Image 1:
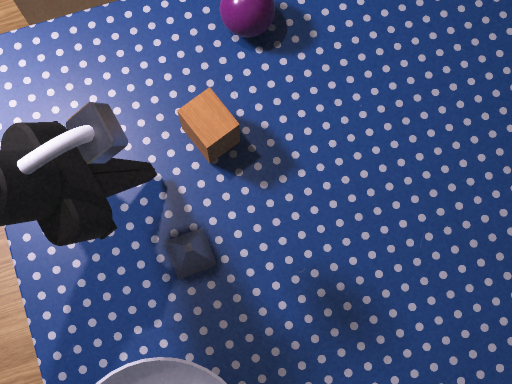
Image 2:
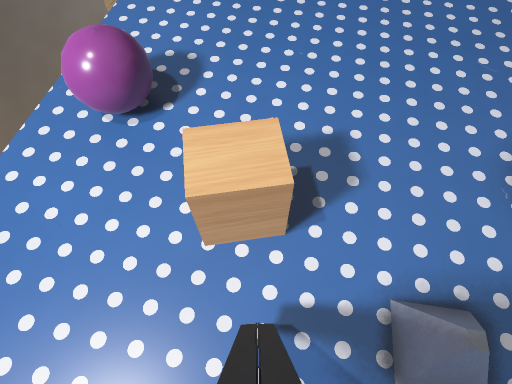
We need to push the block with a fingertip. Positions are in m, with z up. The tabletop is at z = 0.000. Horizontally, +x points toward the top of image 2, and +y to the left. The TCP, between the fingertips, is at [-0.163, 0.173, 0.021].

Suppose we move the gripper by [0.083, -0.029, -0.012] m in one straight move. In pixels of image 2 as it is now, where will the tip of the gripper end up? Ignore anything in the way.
[301, 195]

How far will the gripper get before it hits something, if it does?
About 0.059 m

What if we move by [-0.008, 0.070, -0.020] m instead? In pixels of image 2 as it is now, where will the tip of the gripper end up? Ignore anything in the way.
[123, 356]

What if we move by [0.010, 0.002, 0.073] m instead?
[248, 269]

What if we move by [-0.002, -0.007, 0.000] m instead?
[272, 339]
